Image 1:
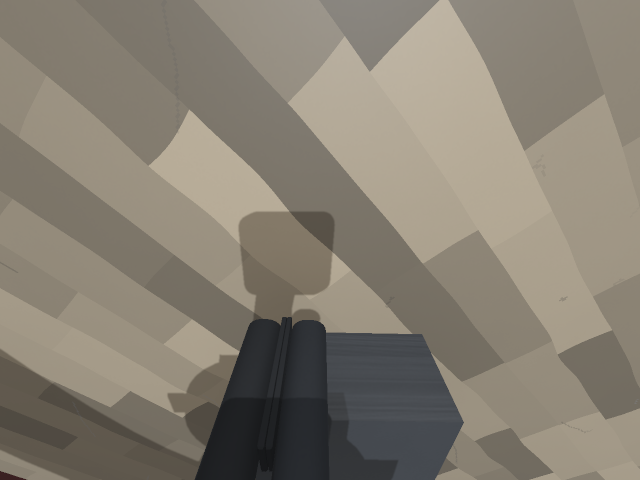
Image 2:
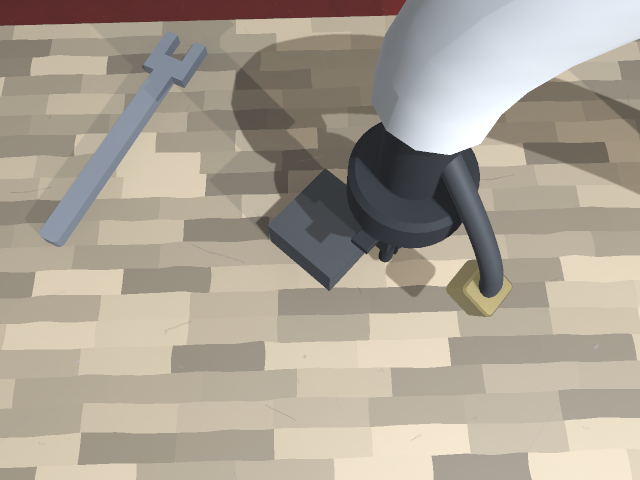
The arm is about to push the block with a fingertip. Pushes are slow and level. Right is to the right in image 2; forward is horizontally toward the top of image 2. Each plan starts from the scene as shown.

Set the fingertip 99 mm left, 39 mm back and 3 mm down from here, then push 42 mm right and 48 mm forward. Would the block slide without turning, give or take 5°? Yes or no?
Yes

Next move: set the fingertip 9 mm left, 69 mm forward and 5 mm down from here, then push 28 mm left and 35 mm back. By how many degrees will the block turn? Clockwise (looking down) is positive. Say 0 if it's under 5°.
0

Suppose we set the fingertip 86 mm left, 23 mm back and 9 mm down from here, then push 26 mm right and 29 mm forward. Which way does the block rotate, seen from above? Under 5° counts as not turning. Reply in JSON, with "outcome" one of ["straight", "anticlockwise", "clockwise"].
{"outcome": "straight"}

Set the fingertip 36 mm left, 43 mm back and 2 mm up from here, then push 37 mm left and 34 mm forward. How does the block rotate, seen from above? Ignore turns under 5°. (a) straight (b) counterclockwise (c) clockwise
c

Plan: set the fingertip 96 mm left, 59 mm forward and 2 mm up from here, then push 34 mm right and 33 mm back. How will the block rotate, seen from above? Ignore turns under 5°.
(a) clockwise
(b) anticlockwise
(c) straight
c
